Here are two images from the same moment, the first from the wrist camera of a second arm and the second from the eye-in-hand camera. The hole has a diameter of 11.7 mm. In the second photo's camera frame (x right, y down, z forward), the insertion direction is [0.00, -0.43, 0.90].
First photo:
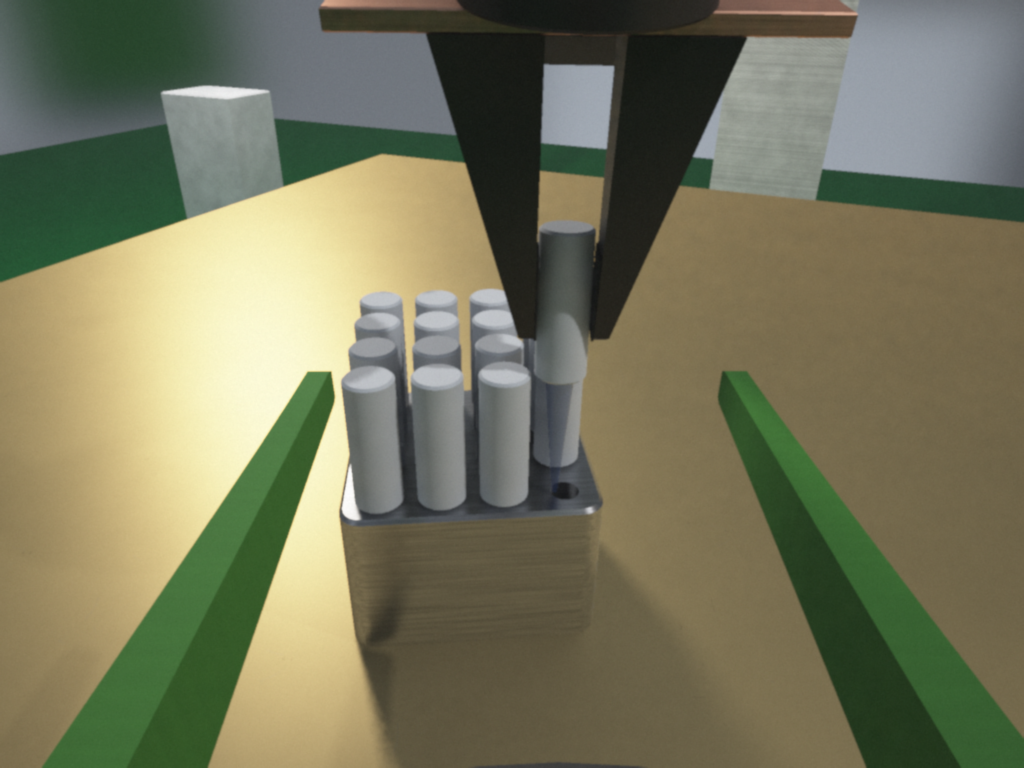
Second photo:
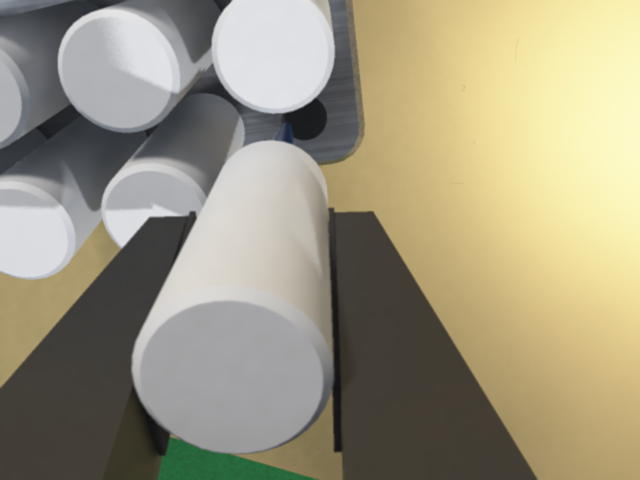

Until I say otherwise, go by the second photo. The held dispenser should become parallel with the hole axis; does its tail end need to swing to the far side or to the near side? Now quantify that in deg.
3 deg to the far side

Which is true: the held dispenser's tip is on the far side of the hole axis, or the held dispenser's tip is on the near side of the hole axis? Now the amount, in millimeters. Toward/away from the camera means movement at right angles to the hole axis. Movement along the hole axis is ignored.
2.6 mm to the far side

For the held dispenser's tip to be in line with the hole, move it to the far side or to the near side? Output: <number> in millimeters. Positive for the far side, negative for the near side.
-2.6
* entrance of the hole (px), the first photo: [564, 490]
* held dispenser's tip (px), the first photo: [554, 490]
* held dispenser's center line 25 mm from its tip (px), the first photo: [556, 437]
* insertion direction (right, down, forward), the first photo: [-0.01, 0.87, 0.48]
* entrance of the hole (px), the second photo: [303, 117]
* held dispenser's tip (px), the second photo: [286, 126]
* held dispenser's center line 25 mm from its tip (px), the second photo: [281, 153]
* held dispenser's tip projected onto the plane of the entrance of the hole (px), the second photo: [286, 125]
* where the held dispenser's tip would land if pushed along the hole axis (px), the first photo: [553, 493]
